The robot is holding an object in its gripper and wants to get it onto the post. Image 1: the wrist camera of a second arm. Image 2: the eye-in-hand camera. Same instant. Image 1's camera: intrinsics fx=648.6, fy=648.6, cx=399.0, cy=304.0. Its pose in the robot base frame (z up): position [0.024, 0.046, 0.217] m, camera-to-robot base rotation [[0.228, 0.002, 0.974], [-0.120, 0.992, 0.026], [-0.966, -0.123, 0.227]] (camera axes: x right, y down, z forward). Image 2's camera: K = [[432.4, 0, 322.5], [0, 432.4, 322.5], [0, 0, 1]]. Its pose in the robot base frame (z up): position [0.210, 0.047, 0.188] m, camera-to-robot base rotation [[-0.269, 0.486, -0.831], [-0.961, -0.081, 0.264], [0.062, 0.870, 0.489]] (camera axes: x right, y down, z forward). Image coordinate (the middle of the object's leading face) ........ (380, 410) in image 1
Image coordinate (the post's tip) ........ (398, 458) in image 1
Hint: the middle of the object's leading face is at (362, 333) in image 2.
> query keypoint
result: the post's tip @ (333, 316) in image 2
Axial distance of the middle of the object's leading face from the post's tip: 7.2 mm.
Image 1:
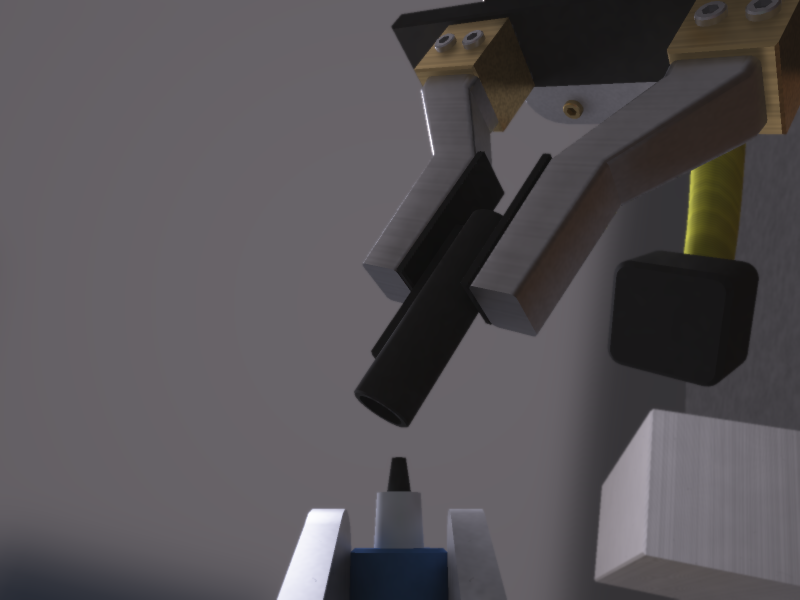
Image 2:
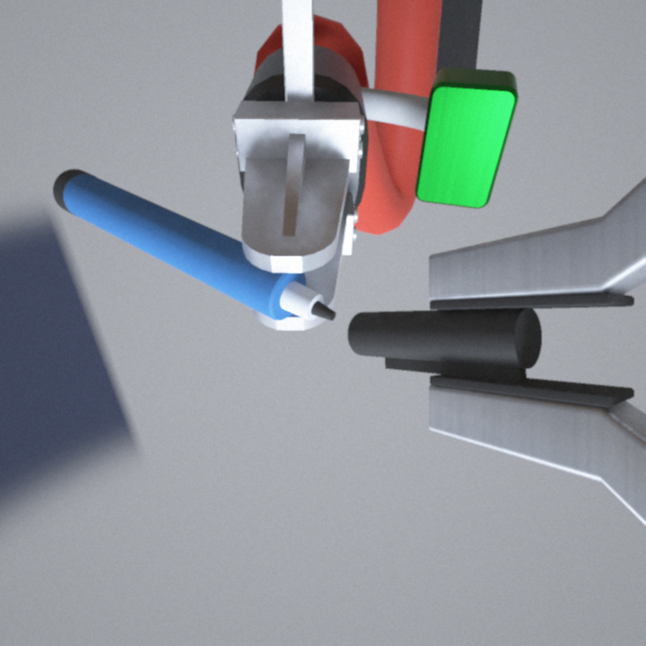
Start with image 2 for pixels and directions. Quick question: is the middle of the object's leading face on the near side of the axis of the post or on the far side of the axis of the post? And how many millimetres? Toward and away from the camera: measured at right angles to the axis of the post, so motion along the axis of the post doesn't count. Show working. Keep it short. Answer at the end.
Image 2: leading end at (362, 333), post at (333, 316)
Image 1: leading end at (380, 410), post at (398, 458)
Let g be the gap along the axis, d the offset away from image 2's camera, and s the offset downward in image 2
s ≈ 0.7 mm
In image 2 it looks 7.9 mm out along the axis: 0.91 g + 0.41 d = 7.9
In image 1 it looks -3.0 mm across the axis (right is positive): -0.75 d - 0.66 s = -3.0
Solving: g = 7.2 mm, d = 3.4 mm
Answer: 3.4 mm to the far side
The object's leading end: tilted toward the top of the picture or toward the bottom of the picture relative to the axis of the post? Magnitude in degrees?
17 deg down
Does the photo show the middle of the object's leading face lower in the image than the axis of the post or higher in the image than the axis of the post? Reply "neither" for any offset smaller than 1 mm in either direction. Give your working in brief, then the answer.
Leading end at (362, 333), post at (333, 316)
Gap along the axis ≈ 7.2 mm
Pushed straight on, it lands at (337, 321)
Its miss has a component of 3.0 px toward the bottom of the picture
Scale that way ≈ 4.16 px/mm
Offset = 3.0 / 4.16 = 0.7 mm
Answer: neither
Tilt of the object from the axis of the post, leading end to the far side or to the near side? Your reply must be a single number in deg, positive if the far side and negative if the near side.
27
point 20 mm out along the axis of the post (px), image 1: (398, 336)
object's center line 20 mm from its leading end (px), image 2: (433, 335)
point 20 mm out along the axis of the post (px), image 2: (409, 353)
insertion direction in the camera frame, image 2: [-0.81, -0.40, 0.42]
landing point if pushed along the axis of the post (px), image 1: (379, 456)
